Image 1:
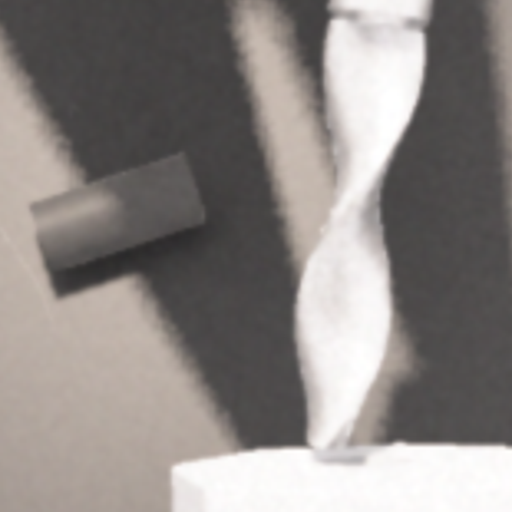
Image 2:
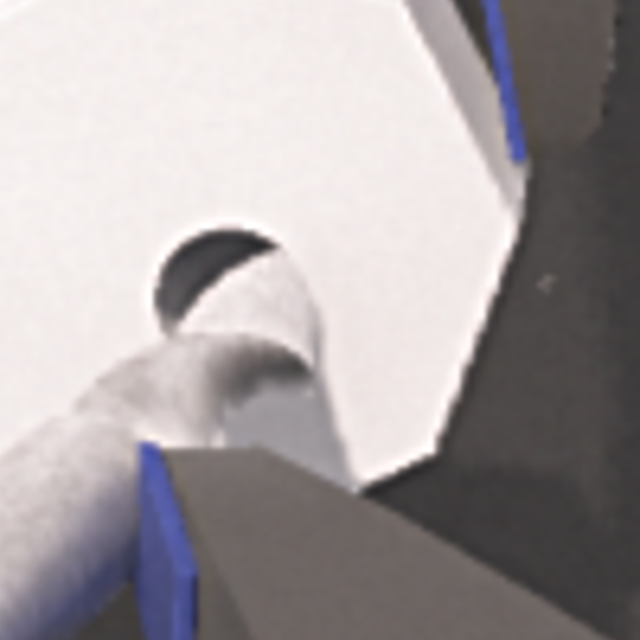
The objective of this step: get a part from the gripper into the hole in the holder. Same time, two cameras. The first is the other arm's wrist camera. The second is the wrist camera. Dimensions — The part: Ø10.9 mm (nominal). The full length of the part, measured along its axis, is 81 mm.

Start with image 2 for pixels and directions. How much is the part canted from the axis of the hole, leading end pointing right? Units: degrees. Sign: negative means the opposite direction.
9
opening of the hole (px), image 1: x=364, y=461
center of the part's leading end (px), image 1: x=327, y=441
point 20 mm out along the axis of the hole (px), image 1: x=362, y=282
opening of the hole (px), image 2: x=229, y=301
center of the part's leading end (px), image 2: x=283, y=321
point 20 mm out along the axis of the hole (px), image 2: x=191, y=382
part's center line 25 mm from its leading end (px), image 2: x=187, y=408
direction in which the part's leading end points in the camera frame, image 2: [0.40, -0.32, 0.86]
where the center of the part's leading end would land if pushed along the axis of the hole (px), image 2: x=287, y=312
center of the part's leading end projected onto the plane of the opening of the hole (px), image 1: x=328, y=460
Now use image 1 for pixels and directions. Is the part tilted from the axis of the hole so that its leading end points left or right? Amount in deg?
8 deg left
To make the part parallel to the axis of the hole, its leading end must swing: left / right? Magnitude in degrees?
8 deg right
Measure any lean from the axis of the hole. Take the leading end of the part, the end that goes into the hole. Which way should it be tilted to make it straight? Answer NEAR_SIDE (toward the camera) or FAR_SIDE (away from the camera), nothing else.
NEAR_SIDE
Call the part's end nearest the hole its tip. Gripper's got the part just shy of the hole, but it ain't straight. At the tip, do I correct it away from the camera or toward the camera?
Toward
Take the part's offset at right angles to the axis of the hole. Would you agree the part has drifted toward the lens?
No
